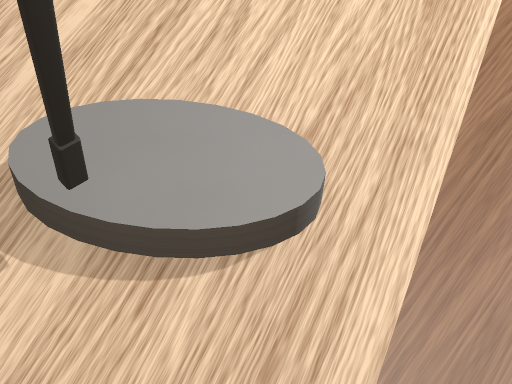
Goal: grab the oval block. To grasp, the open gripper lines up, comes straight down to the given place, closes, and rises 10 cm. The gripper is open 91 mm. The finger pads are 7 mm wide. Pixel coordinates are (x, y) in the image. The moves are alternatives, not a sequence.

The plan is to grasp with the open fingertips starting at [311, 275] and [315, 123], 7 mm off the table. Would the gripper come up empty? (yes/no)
yes

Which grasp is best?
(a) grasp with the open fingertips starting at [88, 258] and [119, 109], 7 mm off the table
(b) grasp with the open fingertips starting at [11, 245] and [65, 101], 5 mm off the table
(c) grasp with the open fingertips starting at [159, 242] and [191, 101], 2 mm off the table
(a)

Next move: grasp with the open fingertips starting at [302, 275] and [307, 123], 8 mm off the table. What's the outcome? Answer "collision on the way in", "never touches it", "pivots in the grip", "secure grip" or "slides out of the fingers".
slides out of the fingers
